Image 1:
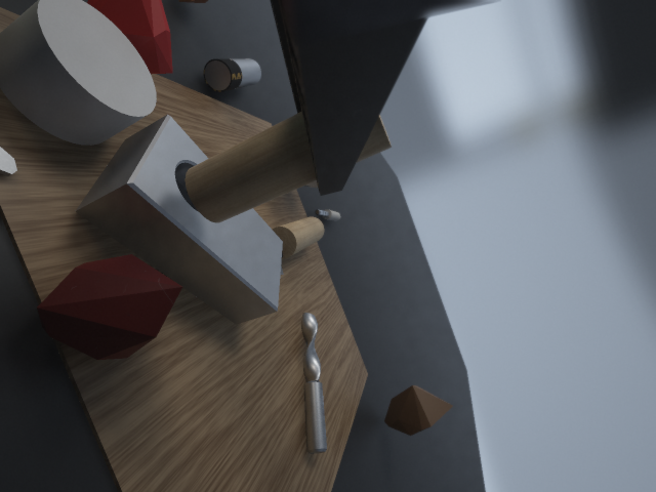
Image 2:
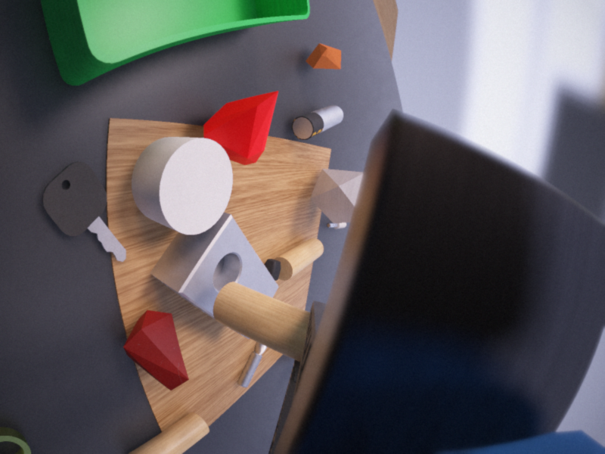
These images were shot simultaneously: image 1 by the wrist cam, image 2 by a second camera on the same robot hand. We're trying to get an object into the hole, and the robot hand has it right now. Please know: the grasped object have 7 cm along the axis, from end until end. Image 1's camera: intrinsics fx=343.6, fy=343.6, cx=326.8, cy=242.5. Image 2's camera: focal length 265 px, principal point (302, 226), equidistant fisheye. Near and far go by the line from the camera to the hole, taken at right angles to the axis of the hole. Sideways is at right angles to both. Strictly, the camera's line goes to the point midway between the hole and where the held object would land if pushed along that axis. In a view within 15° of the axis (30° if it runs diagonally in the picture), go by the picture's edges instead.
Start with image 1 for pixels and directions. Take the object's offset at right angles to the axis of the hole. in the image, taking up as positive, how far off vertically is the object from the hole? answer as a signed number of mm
-4.4 mm
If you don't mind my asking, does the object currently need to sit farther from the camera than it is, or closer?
farther
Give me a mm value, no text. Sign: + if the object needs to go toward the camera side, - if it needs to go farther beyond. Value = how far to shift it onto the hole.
-15.1
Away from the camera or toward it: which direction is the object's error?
Toward the camera.
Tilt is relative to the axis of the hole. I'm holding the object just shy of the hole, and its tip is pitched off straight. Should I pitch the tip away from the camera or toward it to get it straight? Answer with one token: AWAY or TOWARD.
AWAY
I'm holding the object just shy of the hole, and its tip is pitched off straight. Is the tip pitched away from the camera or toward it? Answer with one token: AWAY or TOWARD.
TOWARD
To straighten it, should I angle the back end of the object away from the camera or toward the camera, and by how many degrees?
Toward the camera, 2 degrees
